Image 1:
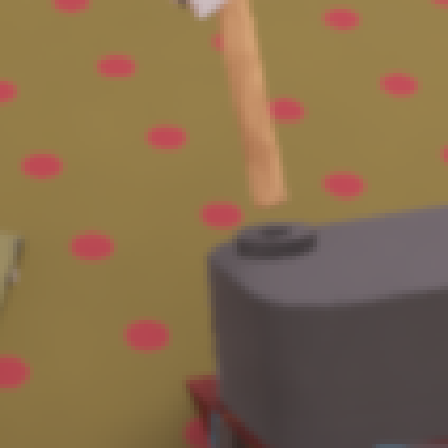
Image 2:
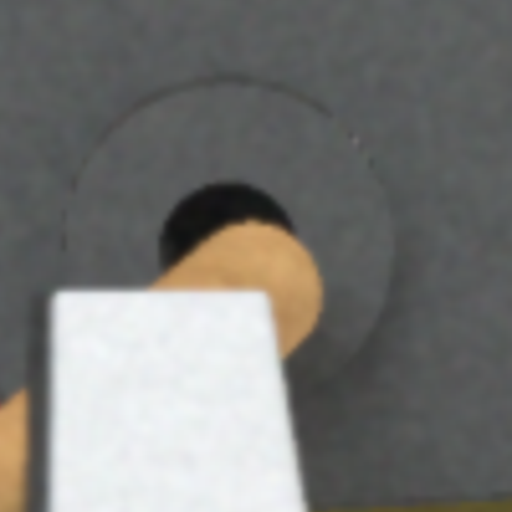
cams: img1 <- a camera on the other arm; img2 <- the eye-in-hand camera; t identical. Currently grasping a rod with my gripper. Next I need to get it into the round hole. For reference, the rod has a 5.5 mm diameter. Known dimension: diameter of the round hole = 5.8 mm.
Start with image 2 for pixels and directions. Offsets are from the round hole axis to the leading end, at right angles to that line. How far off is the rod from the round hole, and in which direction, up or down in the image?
0.7 mm down
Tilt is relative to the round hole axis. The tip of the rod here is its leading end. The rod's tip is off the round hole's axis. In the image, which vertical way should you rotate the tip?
Down
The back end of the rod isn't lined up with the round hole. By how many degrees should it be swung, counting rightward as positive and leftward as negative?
+17°
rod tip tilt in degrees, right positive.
17
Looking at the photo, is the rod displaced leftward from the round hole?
No
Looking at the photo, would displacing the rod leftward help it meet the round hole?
Yes
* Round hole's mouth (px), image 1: [275, 231]
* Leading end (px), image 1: [270, 206]
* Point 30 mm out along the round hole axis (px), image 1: [262, 52]
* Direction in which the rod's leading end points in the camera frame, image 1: [0.20, 0.98, 0.05]
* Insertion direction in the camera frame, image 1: [0.09, 0.94, 0.32]
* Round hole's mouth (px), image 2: [228, 251]
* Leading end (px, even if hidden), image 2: [258, 288]
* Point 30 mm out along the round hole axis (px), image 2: [251, 398]
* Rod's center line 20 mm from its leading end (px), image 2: [117, 412]
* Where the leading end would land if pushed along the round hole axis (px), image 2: [254, 267]
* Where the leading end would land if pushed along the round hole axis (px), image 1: [273, 233]
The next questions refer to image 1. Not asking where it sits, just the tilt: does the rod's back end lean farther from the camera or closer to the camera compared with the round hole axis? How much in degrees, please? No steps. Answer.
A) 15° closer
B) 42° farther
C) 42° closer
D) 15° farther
D
